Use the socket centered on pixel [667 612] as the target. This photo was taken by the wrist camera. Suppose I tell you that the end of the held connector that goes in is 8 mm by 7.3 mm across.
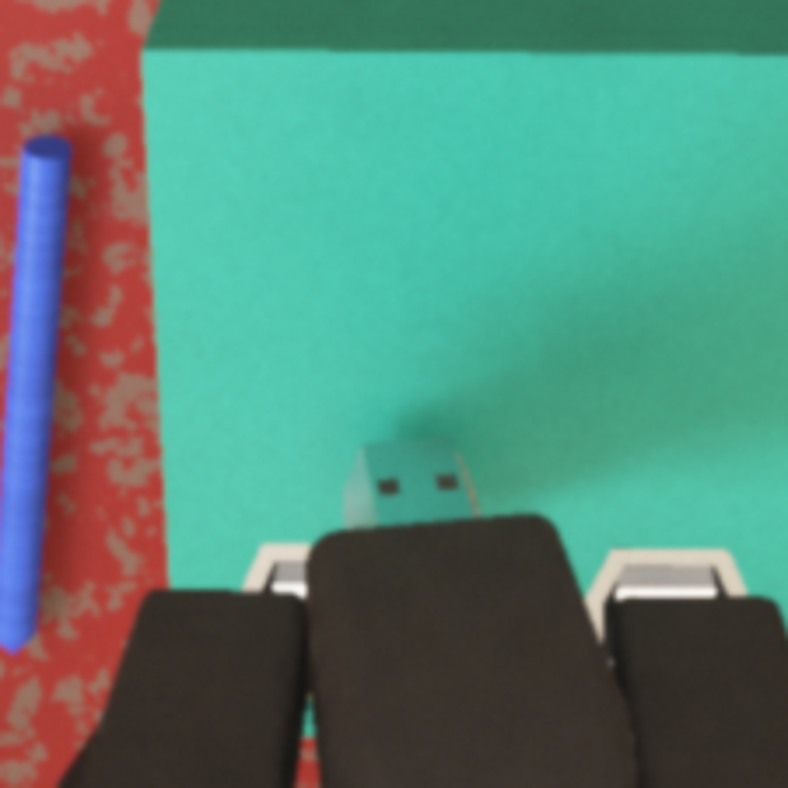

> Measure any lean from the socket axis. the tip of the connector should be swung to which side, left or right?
right
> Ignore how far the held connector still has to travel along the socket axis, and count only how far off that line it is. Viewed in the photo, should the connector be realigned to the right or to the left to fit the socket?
Right
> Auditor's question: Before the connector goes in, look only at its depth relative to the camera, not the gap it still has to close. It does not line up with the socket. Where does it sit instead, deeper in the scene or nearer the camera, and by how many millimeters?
Nearer the camera, 12.0 mm
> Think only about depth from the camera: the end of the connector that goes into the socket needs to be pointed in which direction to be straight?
Toward the camera
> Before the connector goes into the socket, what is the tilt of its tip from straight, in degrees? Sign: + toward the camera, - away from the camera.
-10°
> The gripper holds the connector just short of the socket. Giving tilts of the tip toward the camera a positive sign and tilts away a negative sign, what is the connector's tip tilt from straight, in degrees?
-10°
